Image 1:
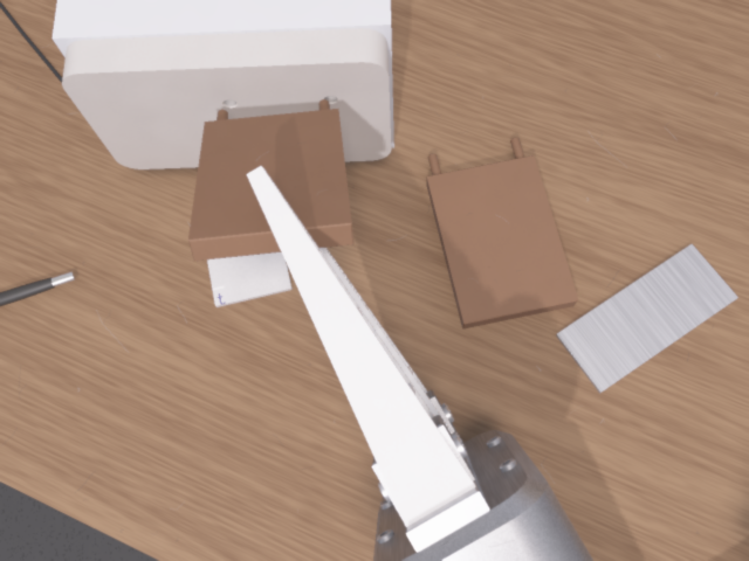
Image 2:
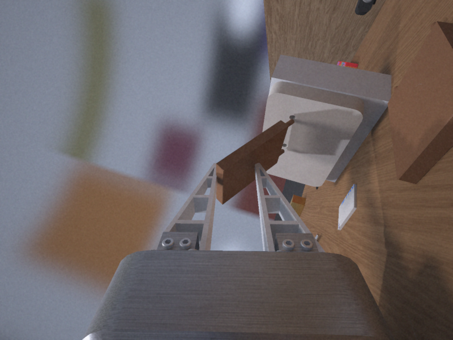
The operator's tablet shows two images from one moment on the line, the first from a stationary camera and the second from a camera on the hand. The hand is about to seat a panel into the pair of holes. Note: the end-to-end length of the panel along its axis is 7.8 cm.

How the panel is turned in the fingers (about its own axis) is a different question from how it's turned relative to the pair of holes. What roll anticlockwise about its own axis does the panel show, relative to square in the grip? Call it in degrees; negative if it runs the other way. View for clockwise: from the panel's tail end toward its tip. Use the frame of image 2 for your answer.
-5
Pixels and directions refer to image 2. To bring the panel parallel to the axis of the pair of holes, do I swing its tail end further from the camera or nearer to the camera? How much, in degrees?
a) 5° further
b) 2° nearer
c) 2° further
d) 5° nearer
a
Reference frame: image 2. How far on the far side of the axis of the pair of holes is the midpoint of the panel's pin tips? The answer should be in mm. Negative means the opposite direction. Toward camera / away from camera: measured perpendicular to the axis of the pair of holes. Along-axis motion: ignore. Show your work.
Image 2: tip at [287, 136], pair of holes at [288, 132]
Image 1: tip at [273, 108], pair of holes at [280, 101]
Let g be the gap along the axis, d the offset away from image 2's camera, and s the offset to the right in image 2
s ≈ 0.4 mm
In image 2 it looks 3.5 mm out along the axis: 0.75 g + 0.66 d = 3.5
In image 1 it looks -2.4 mm across the axis (right is positive): -0.99 d + 0.15 s = -2.4
Solving: g = 2.5 mm, d = 2.5 mm
Answer: 2.5
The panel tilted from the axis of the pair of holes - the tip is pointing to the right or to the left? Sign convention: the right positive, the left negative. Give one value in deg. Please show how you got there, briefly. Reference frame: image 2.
Tip at [287, 136]
50 mm back along its center line: [246, 166]
If it were straight, that would be at [273, 184]
The difference has a component of 31.2 px to the left
At about 1.29 px/mm, that's 31.2 / 1.29 = 24.2 mm
Its tail end leans asin(24.2 / 50) = 29° that way, so its tip points to the right
Answer: 29
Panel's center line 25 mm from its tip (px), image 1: [273, 145]
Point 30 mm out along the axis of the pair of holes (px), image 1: [279, 176]
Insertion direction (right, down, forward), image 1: [-0.03, -0.94, 0.34]
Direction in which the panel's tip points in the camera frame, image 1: [-0.09, -0.65, 0.75]
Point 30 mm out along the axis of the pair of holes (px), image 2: [280, 159]
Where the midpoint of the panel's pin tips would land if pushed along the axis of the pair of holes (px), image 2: [288, 134]
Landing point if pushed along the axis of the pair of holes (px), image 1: [273, 102]
